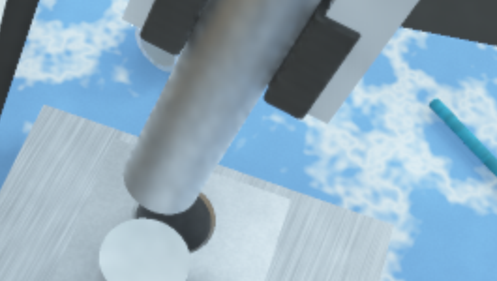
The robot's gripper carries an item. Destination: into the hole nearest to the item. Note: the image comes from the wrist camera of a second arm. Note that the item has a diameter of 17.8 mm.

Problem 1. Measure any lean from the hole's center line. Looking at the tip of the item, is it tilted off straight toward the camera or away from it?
Toward
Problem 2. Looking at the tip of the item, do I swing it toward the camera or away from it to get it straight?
Away
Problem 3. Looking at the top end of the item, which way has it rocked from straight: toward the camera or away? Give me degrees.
Away from the camera, 7°
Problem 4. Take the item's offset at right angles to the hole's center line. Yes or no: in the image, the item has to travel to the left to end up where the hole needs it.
No
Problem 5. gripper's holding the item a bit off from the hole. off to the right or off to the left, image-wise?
to the left
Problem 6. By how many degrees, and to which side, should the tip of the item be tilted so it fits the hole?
11° to the right
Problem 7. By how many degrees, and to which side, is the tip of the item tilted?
11° to the left
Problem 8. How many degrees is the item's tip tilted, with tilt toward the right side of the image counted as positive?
-11°
